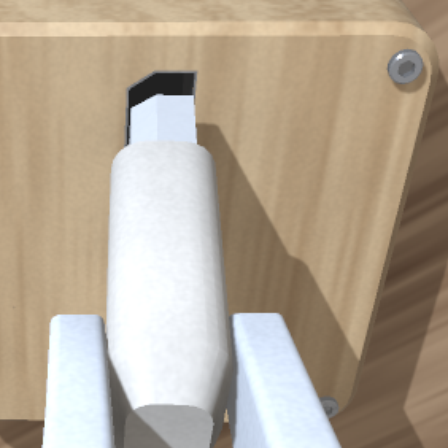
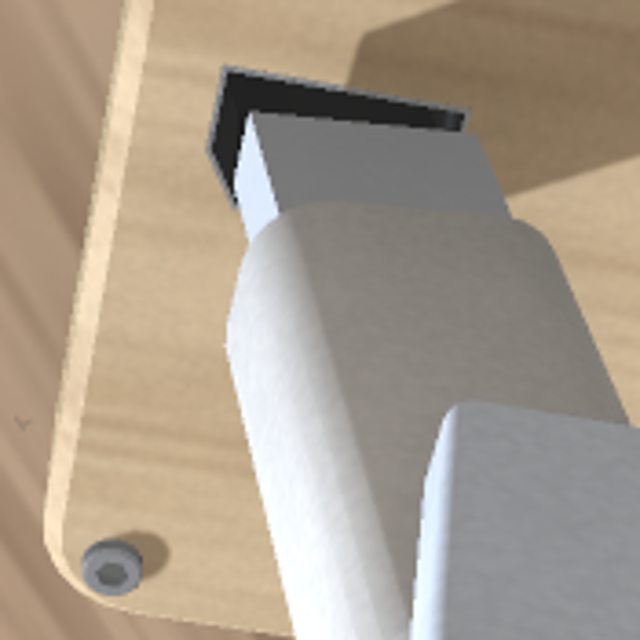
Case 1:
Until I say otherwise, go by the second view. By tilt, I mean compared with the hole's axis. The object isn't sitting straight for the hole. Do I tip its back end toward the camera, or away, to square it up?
Toward

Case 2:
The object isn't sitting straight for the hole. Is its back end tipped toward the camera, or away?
Away

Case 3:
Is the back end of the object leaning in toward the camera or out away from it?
away

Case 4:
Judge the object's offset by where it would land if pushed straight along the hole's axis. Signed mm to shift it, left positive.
1 mm

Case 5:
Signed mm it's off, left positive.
-1 mm

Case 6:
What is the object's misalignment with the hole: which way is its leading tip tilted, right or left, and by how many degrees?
Left, 8 degrees

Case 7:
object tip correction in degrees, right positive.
8
